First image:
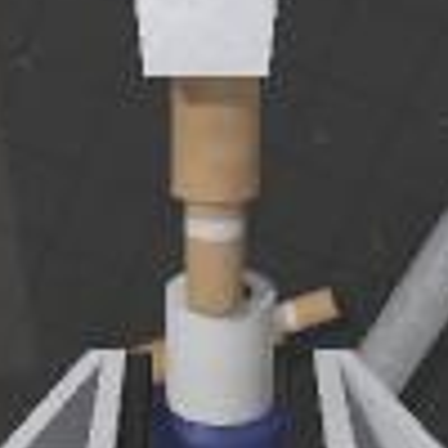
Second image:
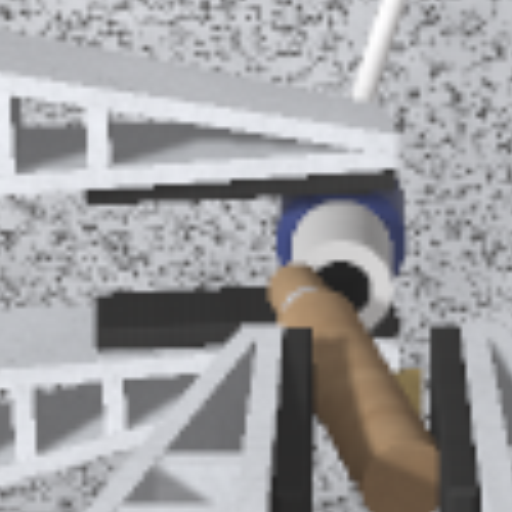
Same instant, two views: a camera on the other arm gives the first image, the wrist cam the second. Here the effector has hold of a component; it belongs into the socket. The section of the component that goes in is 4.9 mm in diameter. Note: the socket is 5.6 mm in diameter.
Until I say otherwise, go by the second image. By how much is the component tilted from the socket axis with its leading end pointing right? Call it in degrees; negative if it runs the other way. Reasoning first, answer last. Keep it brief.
Leading end at (293, 287)
30 mm back along its center line: (375, 430)
If it were straight, that would be at (284, 433)
The difference has a component of 91.3 px right
At about 13.05 px/mm, that's 91.3 / 13.05 = 7.0 mm
Its tail end leans asin(7.0 / 30) = 13° that way, so its leading end points left
Final answer: -13
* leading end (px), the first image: (214, 306)
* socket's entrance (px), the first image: (220, 291)
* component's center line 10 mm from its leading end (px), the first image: (215, 187)
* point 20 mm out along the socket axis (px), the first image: (221, 69)
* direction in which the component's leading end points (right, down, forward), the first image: [-0.01, 0.97, 0.24]
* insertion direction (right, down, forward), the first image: [0.00, 0.89, 0.46]
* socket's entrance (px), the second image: (340, 289)
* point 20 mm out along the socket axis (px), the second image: (339, 381)
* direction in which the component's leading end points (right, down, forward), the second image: [-0.23, -0.38, 0.90]
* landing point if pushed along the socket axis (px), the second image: (294, 284)
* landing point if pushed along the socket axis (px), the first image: (214, 313)
